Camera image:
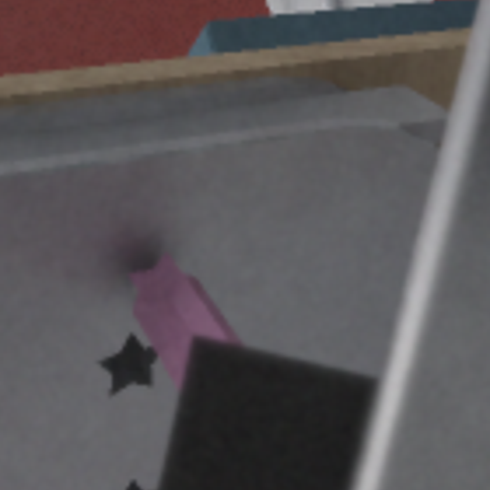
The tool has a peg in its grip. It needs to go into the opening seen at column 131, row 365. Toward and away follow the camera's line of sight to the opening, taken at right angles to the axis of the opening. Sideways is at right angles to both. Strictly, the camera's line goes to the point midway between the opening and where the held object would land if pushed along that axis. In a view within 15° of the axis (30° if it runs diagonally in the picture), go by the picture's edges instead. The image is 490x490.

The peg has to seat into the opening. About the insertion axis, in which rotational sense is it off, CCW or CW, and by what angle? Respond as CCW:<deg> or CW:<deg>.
CW:12

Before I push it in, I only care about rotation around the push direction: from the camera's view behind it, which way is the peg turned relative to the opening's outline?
Clockwise

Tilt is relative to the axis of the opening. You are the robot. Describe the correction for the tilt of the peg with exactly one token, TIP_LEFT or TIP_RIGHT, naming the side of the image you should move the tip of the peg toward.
TIP_LEFT

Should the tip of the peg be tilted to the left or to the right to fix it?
The tip should be tilted to the left.

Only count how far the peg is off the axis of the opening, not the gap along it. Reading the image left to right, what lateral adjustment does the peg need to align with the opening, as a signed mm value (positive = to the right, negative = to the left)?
-7.2 mm

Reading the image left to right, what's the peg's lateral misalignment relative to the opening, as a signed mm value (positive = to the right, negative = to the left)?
+7.2 mm

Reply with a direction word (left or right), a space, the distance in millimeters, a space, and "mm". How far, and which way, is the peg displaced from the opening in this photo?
right 7.2 mm

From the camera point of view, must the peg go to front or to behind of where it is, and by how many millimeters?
To behind, 7.4 mm

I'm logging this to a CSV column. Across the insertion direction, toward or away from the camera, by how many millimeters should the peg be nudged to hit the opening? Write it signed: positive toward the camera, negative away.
-7.4
